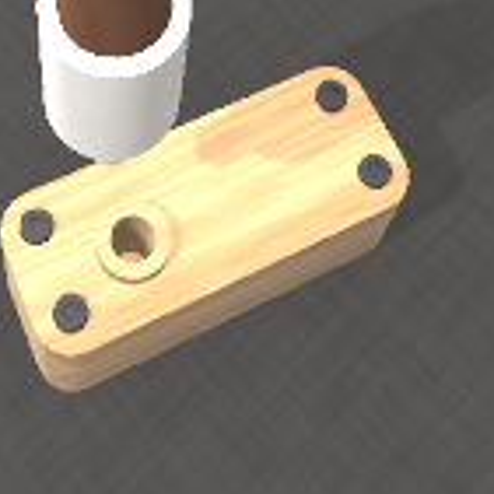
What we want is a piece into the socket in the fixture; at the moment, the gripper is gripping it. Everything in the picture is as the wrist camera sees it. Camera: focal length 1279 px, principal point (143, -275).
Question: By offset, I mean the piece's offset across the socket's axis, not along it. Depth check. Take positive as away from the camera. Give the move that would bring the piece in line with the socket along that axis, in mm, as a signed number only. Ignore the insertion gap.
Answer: -5
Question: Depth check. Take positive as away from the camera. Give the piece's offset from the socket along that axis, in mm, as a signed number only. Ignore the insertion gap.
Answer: +5
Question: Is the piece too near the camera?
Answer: No
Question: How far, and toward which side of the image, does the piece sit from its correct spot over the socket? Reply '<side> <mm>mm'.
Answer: left 4mm
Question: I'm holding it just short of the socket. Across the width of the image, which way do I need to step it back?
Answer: To the right.
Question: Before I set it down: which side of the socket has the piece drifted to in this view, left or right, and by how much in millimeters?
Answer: Left, 4 millimeters
